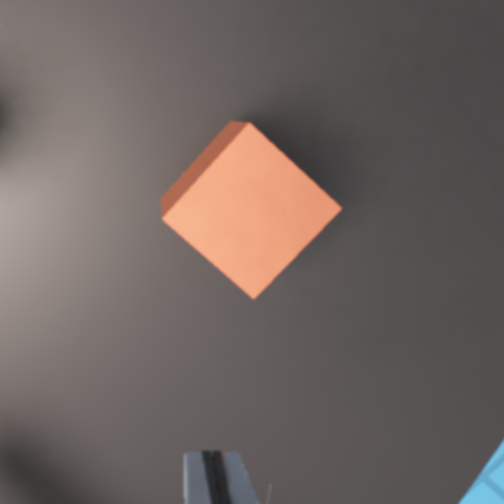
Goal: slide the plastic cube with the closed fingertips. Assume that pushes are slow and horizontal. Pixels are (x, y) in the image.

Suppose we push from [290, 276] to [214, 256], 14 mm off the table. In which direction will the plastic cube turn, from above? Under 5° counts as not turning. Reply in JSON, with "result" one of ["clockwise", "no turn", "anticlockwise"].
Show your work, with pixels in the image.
In the image, it goes mostly left.
The center of mass is at [241, 203]. Projected to the push's height, it's at [238, 200].
The push's line passes below the center of mass.
Pushing left, below the center of mass, turns it clockwise.
Answer: {"result": "clockwise"}
